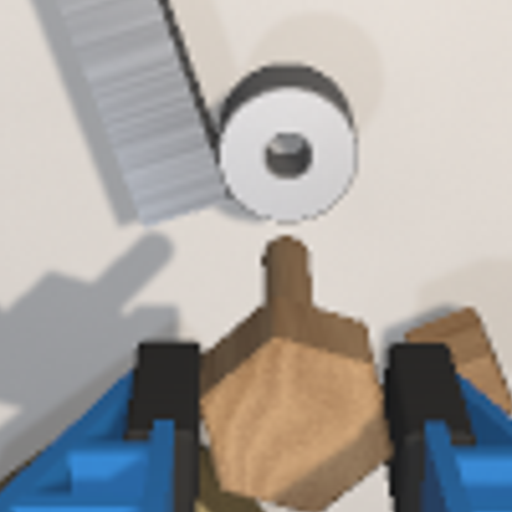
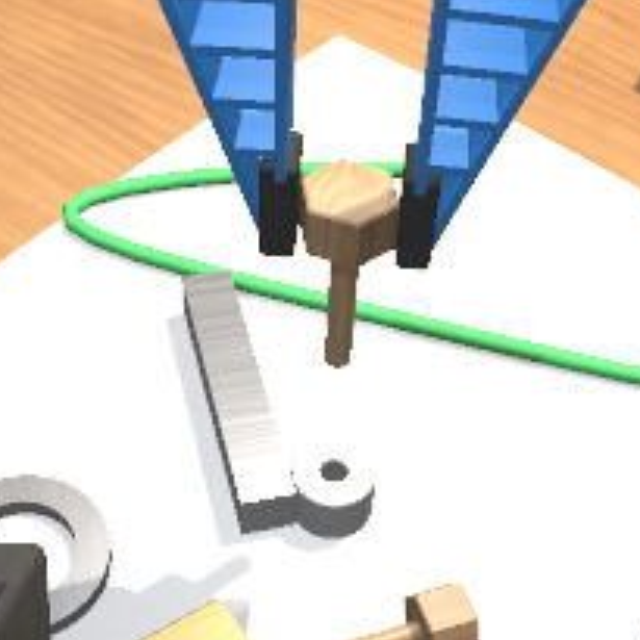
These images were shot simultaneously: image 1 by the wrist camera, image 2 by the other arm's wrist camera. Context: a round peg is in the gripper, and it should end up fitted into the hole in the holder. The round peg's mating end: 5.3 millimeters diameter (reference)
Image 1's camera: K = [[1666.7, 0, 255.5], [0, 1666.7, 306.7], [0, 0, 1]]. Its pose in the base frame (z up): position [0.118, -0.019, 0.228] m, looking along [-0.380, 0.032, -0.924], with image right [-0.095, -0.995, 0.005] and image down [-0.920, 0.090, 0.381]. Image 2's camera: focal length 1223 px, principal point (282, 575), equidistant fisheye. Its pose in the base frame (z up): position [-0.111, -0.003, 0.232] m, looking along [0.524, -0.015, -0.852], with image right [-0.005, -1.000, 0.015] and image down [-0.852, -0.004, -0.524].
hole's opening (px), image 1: (288, 156)
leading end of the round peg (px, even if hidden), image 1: (285, 256)
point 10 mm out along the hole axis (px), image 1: (289, 179)
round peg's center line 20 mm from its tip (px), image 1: (289, 324)
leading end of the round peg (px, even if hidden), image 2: (337, 359)
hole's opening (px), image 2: (334, 470)
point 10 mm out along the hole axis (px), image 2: (336, 443)
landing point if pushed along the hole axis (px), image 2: (329, 471)
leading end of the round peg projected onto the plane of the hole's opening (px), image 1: (279, 158)
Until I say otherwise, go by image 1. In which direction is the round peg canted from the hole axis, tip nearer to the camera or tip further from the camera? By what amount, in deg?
0°
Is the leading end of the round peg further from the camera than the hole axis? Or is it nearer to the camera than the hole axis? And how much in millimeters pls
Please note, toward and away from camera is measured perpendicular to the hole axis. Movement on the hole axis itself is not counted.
0 mm
